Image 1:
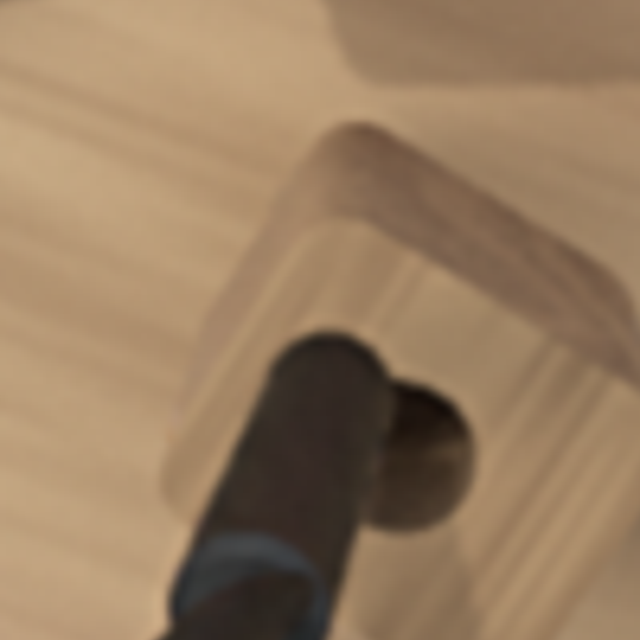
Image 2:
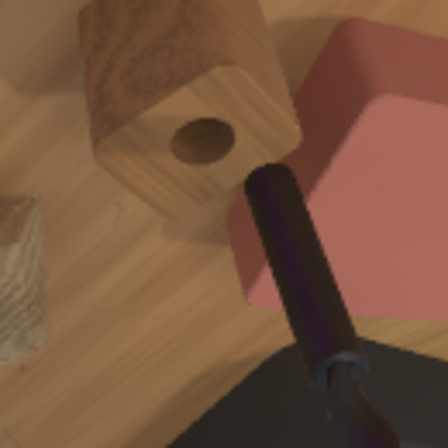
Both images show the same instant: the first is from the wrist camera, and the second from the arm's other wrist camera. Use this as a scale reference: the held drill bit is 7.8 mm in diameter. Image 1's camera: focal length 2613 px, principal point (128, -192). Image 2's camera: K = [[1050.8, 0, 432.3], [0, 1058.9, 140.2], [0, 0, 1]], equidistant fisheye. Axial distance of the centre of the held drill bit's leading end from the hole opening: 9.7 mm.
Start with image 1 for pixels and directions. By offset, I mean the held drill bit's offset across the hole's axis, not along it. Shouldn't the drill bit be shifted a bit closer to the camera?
No
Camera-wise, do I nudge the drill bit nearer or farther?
farther
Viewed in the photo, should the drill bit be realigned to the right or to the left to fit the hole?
Right
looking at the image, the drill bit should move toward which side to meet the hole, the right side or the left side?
the right side
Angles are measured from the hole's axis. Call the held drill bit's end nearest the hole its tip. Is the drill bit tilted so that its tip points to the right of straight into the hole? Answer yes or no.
yes
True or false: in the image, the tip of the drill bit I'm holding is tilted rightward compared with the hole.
True
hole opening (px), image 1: (397, 456)
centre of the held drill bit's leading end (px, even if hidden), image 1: (331, 389)
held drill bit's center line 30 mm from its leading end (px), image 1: (264, 570)
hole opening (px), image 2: (203, 142)
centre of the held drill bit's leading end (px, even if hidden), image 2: (268, 179)
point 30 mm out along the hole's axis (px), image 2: (241, 300)
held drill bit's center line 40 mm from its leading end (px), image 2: (349, 399)
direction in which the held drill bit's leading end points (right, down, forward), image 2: [-0.35, -0.65, 0.68]
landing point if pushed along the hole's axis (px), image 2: (255, 132)
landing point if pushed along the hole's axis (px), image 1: (336, 344)
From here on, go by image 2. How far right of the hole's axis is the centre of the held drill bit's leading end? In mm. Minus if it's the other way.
8
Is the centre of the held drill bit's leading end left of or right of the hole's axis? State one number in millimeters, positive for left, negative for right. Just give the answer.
-8
